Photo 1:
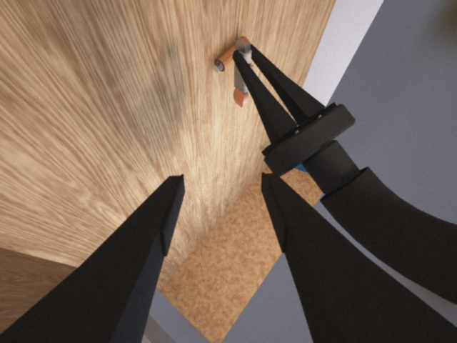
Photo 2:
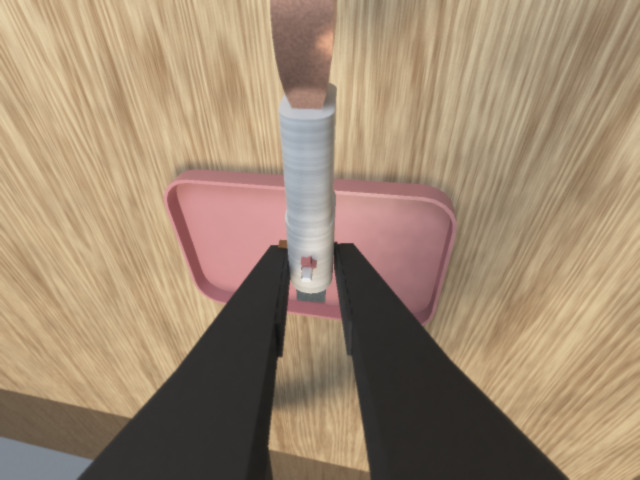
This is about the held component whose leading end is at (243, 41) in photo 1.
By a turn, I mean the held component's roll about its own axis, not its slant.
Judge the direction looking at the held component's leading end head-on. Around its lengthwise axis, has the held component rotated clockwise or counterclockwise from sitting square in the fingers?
Counterclockwise

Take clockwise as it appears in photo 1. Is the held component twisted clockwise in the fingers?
No

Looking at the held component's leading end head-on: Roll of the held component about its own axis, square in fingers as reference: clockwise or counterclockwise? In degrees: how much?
Counterclockwise, 5.9°
